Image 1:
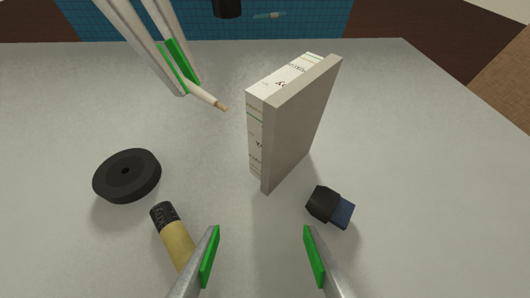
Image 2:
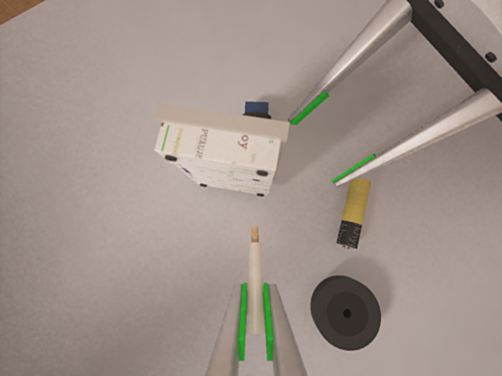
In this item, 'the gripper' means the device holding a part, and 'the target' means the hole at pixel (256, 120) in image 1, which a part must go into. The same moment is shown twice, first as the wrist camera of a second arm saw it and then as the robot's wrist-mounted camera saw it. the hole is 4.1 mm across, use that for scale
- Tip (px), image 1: (226, 110)
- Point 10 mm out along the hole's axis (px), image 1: (244, 112)
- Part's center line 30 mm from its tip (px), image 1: (191, 87)
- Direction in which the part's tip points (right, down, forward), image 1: [0.83, 0.54, -0.17]
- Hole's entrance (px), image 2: (256, 180)
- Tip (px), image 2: (255, 226)
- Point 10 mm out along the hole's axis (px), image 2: (252, 198)
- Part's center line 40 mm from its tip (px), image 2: (255, 313)
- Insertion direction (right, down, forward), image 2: [0.17, -0.97, 0.19]
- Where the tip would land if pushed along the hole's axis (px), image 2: (262, 182)
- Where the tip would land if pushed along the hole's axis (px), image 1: (252, 128)
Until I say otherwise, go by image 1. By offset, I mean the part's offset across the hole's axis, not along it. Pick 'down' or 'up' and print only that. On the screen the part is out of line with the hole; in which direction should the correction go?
up
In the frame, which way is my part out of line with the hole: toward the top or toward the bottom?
bottom
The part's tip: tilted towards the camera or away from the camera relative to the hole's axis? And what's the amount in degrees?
Away, 15°
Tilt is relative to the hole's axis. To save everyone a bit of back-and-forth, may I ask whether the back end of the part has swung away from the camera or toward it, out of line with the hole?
Toward
